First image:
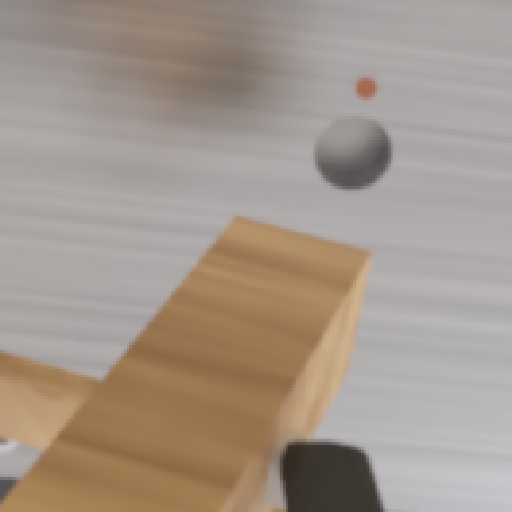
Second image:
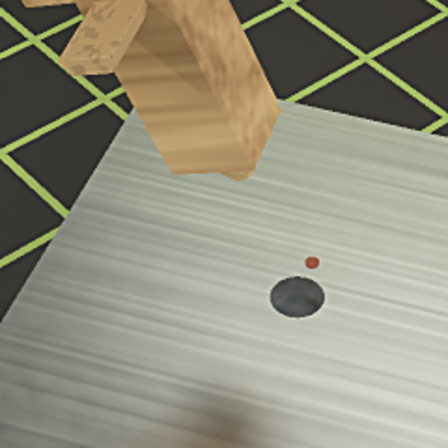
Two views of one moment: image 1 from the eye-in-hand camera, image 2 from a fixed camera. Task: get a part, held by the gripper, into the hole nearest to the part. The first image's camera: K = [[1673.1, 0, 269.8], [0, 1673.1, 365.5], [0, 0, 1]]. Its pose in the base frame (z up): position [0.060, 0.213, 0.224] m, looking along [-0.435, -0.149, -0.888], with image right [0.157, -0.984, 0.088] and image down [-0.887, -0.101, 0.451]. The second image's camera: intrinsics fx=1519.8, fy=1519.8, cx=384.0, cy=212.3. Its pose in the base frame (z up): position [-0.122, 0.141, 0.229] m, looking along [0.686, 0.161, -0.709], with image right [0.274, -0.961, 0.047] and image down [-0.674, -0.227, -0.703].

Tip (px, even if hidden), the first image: x=309, y=268
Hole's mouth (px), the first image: x=353, y=153
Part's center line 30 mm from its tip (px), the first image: x=196, y=440
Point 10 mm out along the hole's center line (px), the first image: x=368, y=190
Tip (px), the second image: x=242, y=171
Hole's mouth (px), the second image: x=297, y=296
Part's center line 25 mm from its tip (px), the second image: x=161, y=16
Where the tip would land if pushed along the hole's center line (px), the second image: x=246, y=298
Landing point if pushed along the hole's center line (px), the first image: x=282, y=169
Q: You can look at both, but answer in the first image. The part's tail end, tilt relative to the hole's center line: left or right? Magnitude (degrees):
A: Left, 20.0°
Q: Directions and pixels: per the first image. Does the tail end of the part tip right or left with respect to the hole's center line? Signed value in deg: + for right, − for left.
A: -20.0
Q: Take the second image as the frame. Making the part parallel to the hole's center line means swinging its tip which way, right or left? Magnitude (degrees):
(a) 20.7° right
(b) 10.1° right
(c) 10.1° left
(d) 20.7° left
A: d
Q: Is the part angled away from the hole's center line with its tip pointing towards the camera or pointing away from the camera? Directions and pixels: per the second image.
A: Towards
